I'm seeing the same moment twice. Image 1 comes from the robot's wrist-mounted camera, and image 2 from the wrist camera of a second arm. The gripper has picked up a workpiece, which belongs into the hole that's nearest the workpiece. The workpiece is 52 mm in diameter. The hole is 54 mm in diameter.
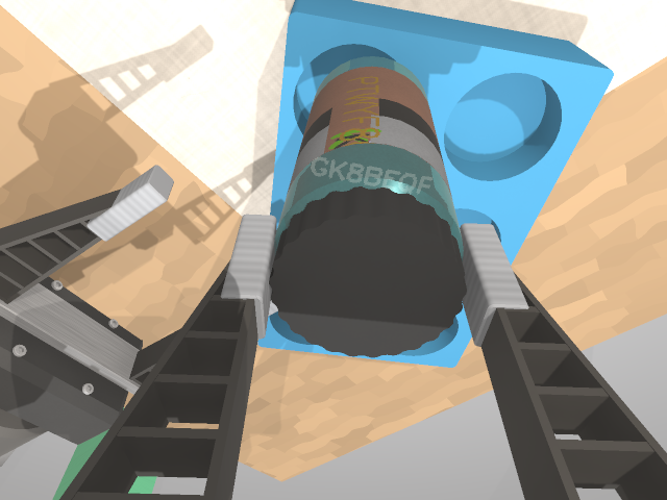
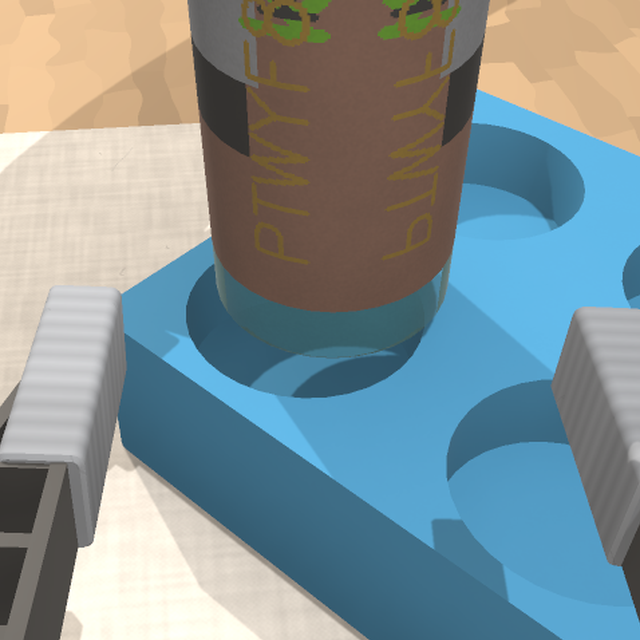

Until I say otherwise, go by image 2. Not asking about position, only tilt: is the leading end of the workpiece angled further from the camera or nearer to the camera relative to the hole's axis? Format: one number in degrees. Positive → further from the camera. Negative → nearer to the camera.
3
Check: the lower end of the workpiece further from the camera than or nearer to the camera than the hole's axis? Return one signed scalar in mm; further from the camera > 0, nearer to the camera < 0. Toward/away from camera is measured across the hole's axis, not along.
5.8
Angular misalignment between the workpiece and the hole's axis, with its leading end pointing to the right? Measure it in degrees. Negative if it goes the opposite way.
2
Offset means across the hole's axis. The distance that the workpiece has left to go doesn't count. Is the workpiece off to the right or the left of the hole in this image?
The right
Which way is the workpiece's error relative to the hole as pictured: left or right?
Right
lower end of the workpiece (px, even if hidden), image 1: [369, 115]
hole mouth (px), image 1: [352, 106]
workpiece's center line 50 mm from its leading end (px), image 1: [368, 169]
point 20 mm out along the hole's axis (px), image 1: [353, 124]
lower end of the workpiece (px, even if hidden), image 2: [331, 278]
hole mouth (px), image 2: [305, 310]
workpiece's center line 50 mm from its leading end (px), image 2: [335, 84]
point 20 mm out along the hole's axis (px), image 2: [308, 240]
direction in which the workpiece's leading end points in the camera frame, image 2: [0.03, 0.67, 0.75]
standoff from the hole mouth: 4.8 mm
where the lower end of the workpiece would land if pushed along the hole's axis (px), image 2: [330, 294]
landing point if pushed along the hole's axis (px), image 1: [369, 111]
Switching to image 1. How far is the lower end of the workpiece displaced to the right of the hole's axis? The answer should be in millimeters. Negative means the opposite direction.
7.4
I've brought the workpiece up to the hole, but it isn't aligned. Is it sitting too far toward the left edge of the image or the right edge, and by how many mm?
The right edge, 7.4 mm
